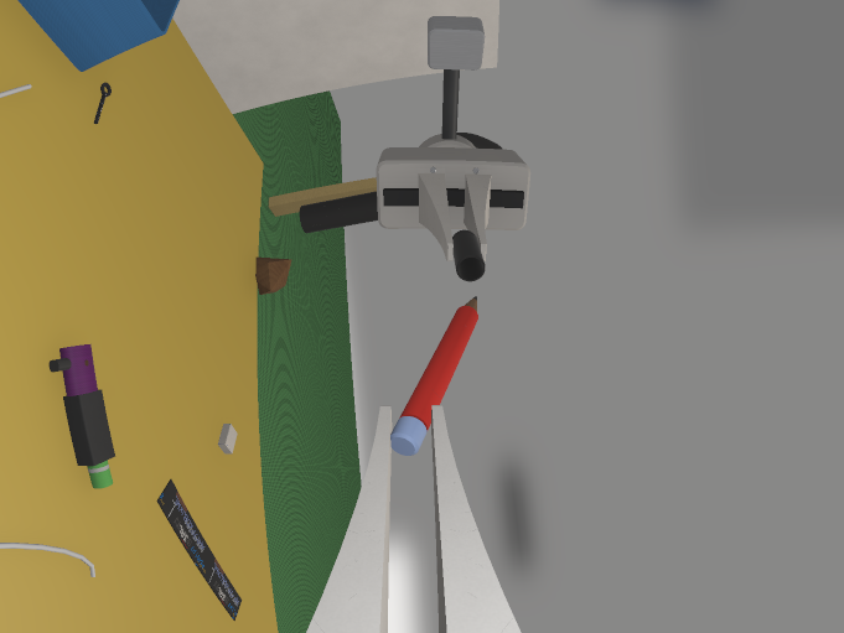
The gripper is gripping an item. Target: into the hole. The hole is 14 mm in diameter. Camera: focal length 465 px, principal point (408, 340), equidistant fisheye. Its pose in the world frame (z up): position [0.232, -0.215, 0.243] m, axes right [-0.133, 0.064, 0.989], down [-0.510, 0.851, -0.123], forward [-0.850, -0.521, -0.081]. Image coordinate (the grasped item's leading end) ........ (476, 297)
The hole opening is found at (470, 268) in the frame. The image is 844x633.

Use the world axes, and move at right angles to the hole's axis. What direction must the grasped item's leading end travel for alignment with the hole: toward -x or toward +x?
+x
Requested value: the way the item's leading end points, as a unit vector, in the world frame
[-0.41, -0.84, 0.35]
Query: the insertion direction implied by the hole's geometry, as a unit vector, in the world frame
[-0.40, -0.92, 0.01]
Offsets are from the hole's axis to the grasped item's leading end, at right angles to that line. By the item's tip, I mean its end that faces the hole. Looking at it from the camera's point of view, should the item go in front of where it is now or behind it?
front
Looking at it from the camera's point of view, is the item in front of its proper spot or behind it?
behind
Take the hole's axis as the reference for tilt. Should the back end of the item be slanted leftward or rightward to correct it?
It should be slanted rightward.
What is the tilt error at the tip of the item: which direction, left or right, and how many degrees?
Right, 19°
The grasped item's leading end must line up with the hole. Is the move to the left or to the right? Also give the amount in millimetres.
right, 0.8 mm
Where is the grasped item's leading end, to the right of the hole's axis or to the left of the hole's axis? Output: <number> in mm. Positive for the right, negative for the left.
-0.8
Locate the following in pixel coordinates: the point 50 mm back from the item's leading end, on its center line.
(448, 354)
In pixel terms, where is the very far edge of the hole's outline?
(473, 279)
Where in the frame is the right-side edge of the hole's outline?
(483, 266)
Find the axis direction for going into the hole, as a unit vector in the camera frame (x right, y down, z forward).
[0.01, -0.58, 0.82]
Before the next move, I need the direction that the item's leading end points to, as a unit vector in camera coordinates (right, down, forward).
[0.35, -0.55, 0.76]
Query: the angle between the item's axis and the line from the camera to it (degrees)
32°
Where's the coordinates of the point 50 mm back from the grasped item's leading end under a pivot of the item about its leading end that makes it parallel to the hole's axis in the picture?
(489, 357)
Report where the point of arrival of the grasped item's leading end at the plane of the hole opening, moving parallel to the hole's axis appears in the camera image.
(470, 272)
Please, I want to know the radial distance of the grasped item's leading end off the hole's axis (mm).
2.4 mm
